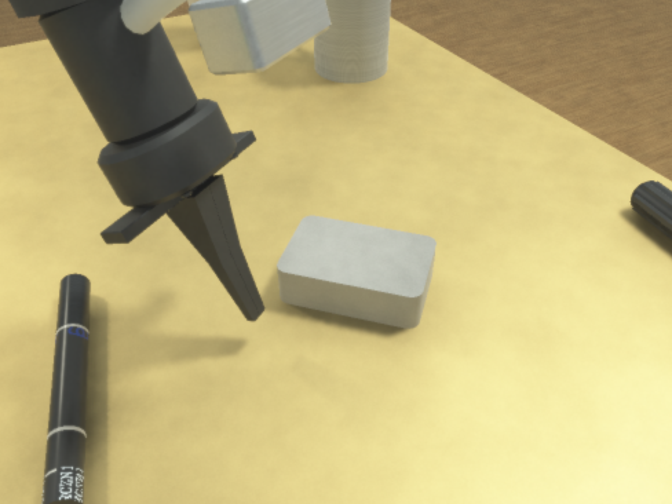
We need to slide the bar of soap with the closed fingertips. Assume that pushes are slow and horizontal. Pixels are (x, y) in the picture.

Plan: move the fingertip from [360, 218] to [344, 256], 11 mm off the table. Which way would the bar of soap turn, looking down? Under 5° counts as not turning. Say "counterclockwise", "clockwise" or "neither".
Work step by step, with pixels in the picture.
In the picture, it goes mostly down.
The center of mass is at [358, 269].
The push's line passes left of the center of mass.
Pushing down, left of the center of mass, turns it counterclockwise.
Answer: counterclockwise
